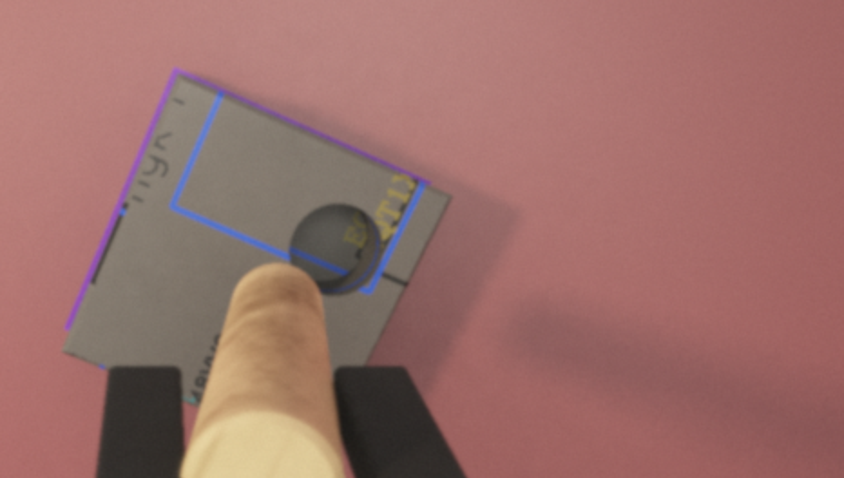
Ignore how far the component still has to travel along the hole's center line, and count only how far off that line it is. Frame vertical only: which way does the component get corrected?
Toward the top
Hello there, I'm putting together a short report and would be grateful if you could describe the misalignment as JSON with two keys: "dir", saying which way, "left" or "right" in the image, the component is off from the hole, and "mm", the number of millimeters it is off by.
{"dir": "left", "mm": 18.3}
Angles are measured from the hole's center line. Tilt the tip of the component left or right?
Left
